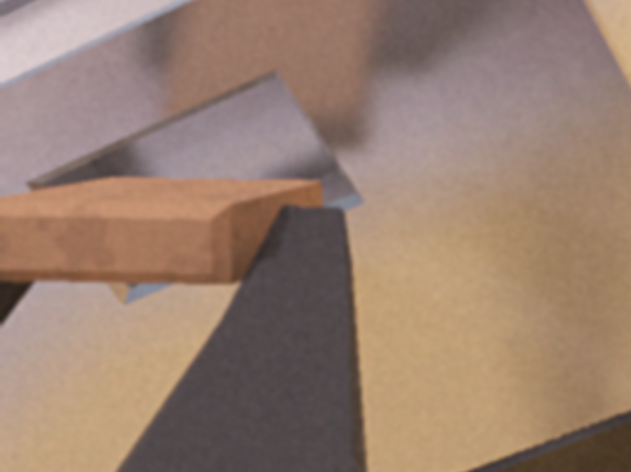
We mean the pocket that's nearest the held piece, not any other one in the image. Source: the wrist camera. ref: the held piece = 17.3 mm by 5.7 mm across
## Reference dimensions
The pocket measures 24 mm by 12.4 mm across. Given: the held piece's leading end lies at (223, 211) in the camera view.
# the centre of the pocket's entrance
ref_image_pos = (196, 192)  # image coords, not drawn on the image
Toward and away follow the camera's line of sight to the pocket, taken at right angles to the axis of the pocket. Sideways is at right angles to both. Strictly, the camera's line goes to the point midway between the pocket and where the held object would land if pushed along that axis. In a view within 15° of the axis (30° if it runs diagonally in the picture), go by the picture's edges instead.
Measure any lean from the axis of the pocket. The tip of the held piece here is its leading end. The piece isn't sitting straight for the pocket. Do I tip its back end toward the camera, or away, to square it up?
Away

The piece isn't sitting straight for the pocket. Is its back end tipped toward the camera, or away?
Toward

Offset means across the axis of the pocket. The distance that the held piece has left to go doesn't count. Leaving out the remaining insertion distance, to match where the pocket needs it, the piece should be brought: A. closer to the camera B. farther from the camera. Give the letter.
B

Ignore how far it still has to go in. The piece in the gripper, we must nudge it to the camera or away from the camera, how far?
Away from the camera, 4.0 mm.

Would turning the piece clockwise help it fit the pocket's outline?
No.

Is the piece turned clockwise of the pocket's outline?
Yes.
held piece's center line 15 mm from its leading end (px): (142, 233)
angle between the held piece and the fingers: 24°
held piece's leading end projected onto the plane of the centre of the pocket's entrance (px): (245, 175)
